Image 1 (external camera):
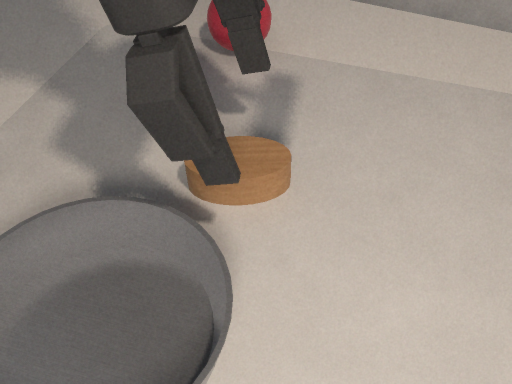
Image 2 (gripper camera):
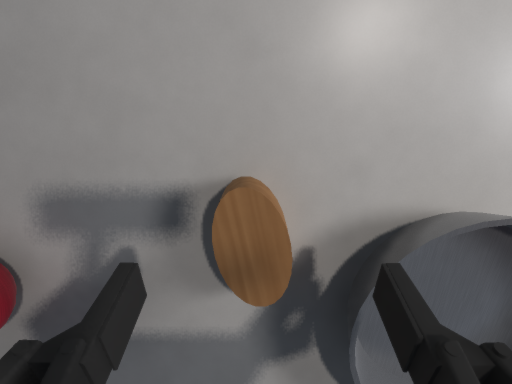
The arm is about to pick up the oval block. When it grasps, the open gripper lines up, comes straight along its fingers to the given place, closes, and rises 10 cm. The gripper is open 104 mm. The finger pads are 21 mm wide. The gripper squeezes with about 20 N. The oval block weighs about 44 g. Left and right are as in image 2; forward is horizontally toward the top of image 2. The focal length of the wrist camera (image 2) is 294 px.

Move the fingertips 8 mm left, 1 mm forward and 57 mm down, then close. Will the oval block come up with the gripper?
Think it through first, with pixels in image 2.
Open fingertips: (164, 227) and (329, 227)
Their height above the table: 9 mm
Way in: clear.
The fingers overlap it by 22 mm from their tips.
Width at the pads: 46 mm
Once gripped, the pads press on it head-on.
Weight: about 44 g
Center of mass: (253, 240)
The pads can hold that.
Answer: Yes

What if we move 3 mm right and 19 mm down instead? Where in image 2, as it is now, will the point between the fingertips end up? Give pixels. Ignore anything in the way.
(264, 258)

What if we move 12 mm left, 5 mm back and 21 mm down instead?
(235, 265)

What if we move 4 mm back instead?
(259, 287)

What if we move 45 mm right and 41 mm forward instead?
(370, 191)
